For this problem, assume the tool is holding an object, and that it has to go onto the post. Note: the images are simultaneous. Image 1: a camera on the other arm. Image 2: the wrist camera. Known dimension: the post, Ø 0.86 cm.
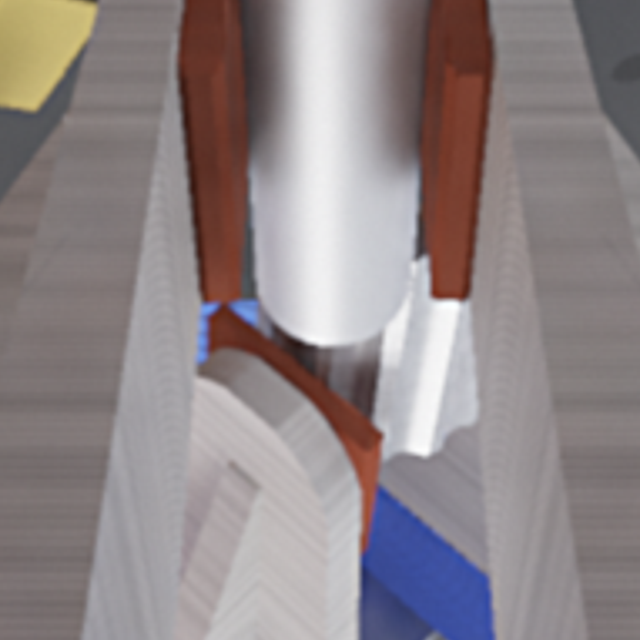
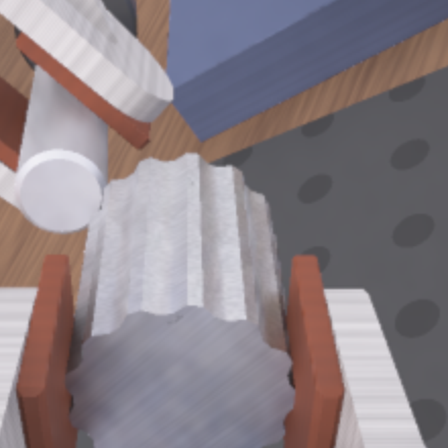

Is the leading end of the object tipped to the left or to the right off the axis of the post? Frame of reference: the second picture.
Right

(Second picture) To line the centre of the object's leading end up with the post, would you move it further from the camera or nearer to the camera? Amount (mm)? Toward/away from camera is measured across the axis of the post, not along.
Nearer, 3.9 mm

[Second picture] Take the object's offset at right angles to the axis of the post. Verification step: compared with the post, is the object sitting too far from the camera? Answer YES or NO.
YES

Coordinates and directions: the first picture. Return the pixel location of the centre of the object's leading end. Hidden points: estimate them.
[404, 148]

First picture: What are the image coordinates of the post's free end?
[334, 283]

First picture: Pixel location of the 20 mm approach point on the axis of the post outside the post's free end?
[333, 455]

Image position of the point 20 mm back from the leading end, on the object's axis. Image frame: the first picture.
[378, 333]

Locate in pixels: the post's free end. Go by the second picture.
[61, 196]

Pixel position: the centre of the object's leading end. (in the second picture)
[181, 239]

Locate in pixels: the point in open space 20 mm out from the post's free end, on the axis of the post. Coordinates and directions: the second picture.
[49, 325]

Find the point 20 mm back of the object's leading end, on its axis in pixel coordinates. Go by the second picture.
[181, 378]

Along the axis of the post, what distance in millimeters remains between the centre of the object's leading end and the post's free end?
1.4 mm

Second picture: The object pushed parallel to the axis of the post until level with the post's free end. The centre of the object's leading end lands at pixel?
[180, 232]

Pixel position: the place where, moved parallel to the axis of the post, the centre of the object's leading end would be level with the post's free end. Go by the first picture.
[405, 134]
